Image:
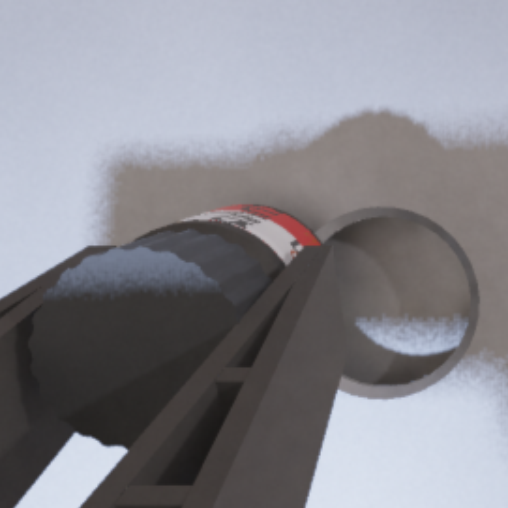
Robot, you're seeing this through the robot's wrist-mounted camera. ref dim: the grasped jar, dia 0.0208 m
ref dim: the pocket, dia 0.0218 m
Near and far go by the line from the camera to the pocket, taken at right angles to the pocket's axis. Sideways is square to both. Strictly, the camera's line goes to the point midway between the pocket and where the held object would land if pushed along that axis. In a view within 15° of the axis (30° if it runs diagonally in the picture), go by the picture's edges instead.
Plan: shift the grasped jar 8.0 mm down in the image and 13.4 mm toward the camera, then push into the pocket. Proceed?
No. Swing the grasped jar's rear end 4.5 degrees up in the image, pivoting on its leading end. Then make that move, and guide it straight in.
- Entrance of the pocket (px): (381, 303)
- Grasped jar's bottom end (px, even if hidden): (255, 284)
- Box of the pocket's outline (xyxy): [294, 217, 468, 389]
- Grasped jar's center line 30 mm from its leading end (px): (154, 340)
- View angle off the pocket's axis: 15.8 degrees
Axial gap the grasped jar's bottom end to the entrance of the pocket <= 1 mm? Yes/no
Yes
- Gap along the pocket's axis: 0.8 mm
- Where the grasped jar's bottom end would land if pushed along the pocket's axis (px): (257, 283)
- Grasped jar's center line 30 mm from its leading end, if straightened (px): (142, 319)
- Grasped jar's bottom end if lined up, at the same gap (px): (380, 304)
